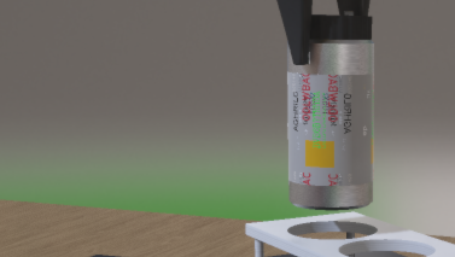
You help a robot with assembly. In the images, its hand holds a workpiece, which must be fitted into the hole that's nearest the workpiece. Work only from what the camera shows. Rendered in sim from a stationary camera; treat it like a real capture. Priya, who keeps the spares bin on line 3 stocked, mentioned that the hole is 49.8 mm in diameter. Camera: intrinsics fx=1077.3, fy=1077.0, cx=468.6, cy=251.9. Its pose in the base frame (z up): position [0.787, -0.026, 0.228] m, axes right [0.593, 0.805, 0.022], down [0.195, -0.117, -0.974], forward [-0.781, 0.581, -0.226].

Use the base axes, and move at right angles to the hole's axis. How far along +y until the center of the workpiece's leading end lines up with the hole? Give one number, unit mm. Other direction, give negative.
0.9

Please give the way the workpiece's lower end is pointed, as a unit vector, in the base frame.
[0.00, -0.01, -1.00]

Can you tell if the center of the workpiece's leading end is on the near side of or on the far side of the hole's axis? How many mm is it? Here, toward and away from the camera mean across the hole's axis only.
Unclear from this view: somewhere between 8.0 mm to the near side and 6.0 mm to the far side. I'd look again from closer, or from another side.

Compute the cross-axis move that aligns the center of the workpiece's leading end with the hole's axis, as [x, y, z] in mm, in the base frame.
[-0.1, 0.9, 0.0]

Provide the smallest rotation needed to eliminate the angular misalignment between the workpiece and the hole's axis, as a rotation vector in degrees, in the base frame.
[0, 0, 0]

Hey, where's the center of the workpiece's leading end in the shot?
(331, 203)

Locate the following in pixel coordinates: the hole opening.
(332, 229)

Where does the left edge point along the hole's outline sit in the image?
(287, 230)

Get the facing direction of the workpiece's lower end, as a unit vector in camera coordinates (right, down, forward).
[-0.03, 0.98, 0.22]

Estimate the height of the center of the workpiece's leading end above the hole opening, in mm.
15.1 mm

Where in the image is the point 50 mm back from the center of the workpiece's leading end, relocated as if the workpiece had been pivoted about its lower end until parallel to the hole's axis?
(330, 112)

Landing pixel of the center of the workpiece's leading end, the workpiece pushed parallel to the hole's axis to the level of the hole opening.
(331, 230)
